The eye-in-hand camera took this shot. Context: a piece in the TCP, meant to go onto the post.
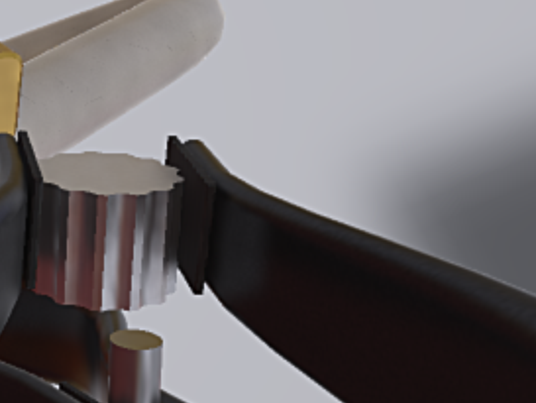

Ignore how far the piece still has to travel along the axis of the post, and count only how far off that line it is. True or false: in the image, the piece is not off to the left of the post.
False
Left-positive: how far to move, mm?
-6.0 mm
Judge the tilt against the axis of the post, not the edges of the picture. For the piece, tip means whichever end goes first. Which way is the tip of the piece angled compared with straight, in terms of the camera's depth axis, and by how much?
Away from the camera, 2°
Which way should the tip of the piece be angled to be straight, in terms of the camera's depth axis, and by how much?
Toward the camera, 2°
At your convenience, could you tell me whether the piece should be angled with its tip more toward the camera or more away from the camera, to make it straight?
Toward
